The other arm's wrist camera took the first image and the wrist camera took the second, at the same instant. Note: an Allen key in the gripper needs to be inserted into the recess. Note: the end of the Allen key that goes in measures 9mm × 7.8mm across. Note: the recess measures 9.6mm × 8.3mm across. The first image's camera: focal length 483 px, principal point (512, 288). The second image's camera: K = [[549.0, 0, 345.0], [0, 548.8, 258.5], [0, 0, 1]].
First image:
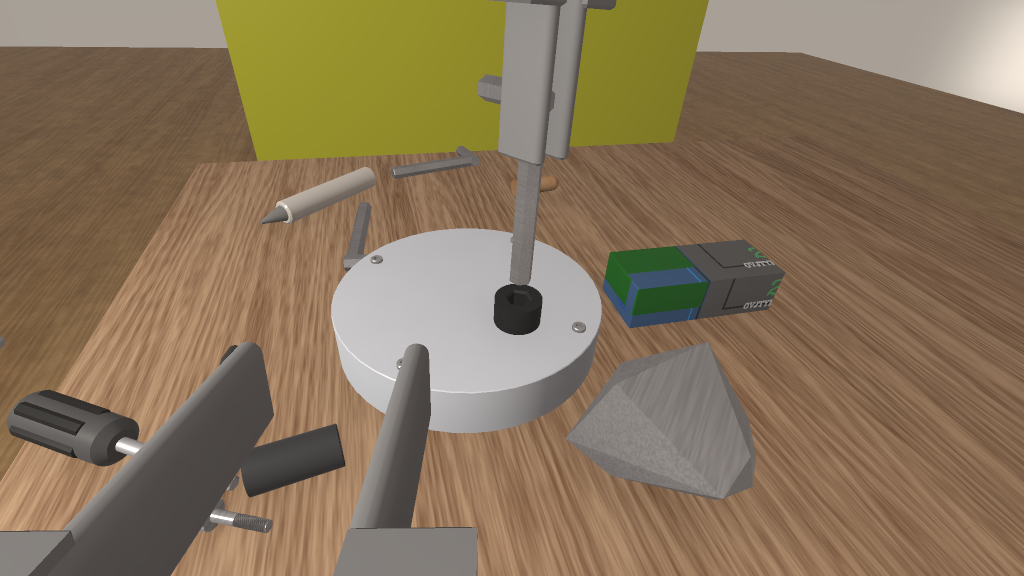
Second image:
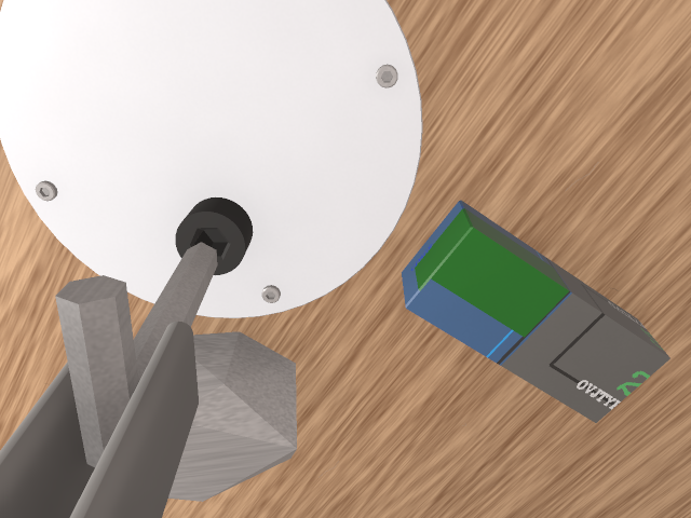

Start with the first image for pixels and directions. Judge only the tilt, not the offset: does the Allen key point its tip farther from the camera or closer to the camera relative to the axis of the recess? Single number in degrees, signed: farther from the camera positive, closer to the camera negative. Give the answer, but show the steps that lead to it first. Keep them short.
If it were straight, the Allen key would be seen about 55° from end-on
It's seen about 60° from end-on
Its tail end leans 60 - 55 = 5° farther from the camera, so its tip points closer to the camera
Final answer: -5
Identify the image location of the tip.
(520, 281)
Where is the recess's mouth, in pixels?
(518, 297)
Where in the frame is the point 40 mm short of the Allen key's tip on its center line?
(528, 184)
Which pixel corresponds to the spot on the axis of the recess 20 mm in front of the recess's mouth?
(521, 256)
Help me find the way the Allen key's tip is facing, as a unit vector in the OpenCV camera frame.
[-0.07, 0.86, 0.51]
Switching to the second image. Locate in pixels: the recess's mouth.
(210, 244)
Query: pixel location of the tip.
(202, 256)
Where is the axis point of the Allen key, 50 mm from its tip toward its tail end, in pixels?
(149, 360)
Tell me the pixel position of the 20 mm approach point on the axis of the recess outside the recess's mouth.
(189, 277)
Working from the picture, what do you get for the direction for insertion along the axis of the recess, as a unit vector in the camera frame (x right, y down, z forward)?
[0.04, -0.43, 0.90]
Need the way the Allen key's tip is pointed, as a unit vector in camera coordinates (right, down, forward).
[-0.04, -0.39, 0.92]
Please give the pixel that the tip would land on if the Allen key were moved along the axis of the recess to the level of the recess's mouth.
(210, 244)
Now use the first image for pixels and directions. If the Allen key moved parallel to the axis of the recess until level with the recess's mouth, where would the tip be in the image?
(518, 297)
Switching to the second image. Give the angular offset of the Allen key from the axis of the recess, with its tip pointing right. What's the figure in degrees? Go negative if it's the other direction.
-4
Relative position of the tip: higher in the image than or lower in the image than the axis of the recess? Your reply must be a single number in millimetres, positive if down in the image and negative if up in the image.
0.0
